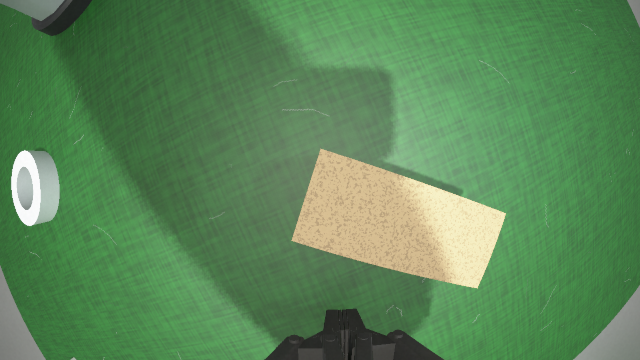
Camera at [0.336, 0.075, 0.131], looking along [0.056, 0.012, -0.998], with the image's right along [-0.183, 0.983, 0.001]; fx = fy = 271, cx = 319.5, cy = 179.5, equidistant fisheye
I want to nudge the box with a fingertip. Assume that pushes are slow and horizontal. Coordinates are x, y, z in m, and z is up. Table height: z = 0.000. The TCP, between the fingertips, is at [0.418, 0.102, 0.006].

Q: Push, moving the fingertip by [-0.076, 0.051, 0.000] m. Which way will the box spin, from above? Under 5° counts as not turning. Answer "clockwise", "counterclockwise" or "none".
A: counterclockwise
